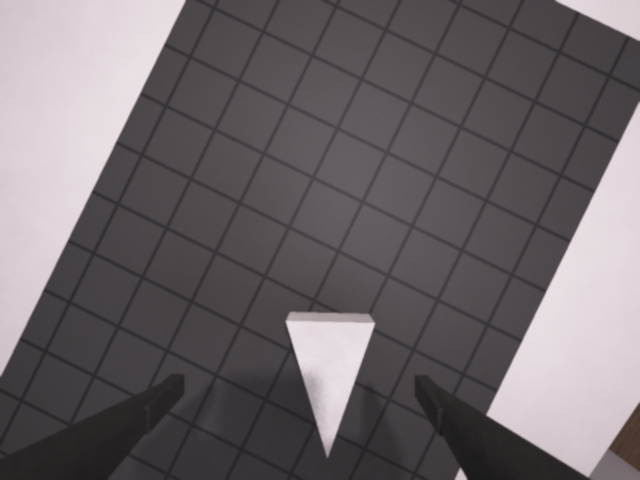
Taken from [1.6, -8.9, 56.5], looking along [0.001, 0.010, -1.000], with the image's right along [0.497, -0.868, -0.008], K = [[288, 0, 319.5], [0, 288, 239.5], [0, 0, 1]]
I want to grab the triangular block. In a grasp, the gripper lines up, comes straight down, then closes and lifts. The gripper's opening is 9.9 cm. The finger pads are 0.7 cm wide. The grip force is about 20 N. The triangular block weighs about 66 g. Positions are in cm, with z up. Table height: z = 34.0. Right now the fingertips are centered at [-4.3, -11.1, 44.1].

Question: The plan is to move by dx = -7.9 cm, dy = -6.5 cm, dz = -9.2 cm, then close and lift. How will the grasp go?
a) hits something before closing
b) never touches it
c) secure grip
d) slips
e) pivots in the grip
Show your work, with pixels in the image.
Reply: Open fingertips: [266, 458] and [398, 459]
Their height above the table: 0.9 cm
Way in: clear.
Between the pads: nothing. They close 1.0 cm to the side of it.
Answer: b

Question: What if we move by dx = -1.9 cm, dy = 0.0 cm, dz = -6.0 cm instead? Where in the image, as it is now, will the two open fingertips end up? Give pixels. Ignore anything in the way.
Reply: [214, 363] and [369, 364]

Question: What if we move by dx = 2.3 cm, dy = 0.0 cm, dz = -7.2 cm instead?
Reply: [251, 302] and [397, 303]

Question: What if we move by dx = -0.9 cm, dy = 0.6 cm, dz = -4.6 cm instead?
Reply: [205, 353] and [372, 354]

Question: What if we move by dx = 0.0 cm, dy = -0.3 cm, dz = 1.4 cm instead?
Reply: [174, 405] and [431, 406]
